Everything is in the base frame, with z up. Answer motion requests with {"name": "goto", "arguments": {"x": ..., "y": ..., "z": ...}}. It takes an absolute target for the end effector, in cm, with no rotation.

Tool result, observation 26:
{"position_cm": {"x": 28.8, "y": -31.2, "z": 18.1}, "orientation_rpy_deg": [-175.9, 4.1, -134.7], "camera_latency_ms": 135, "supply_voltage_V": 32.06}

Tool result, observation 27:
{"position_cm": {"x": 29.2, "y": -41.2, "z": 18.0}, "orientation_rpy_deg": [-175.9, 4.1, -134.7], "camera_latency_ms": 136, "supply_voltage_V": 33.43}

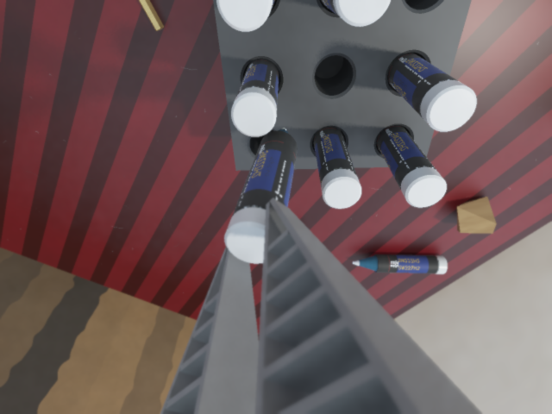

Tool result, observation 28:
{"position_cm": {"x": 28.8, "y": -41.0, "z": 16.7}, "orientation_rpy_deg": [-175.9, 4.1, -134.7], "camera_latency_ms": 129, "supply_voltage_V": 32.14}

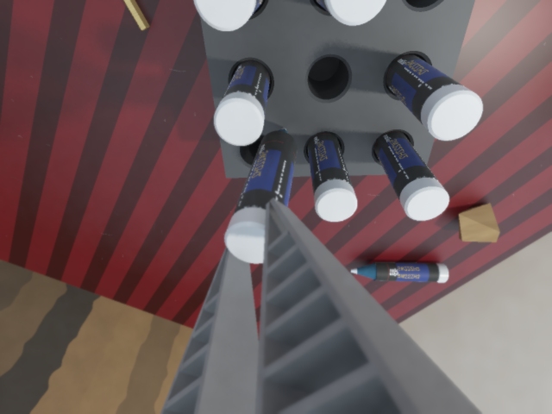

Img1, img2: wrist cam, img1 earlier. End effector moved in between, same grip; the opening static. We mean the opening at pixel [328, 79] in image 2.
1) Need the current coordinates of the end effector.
{"x": 28.8, "y": -41.0, "z": 16.7}
